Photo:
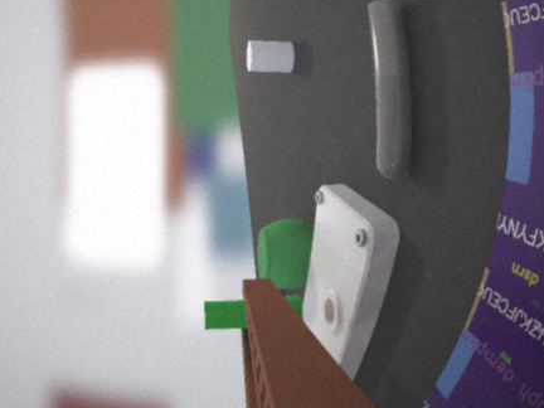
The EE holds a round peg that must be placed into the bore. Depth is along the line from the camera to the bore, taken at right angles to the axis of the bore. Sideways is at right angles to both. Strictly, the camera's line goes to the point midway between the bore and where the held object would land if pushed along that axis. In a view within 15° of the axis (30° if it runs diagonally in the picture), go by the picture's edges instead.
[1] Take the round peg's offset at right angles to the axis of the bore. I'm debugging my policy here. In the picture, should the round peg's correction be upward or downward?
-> Downward
